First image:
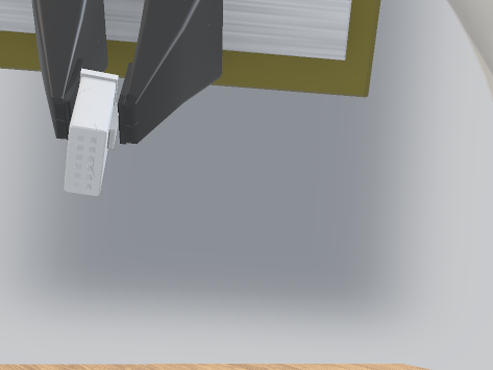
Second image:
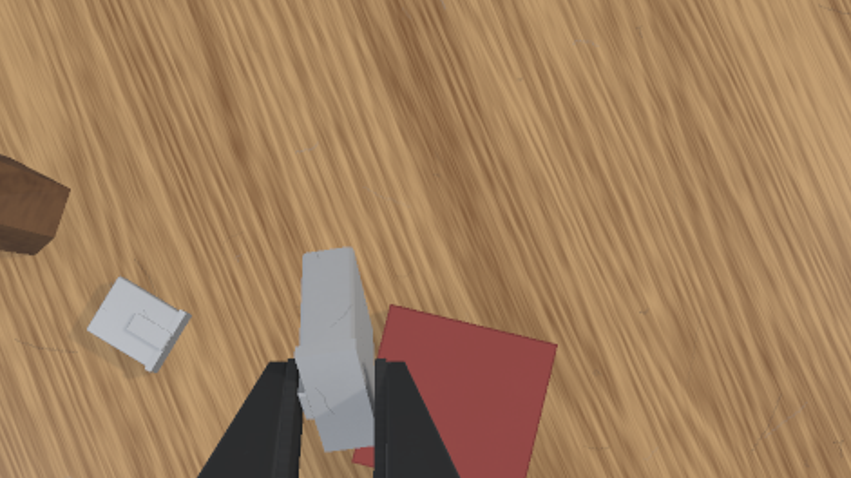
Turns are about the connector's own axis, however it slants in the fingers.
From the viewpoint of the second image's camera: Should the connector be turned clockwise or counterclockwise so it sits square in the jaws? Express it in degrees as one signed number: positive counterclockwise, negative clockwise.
-8.9
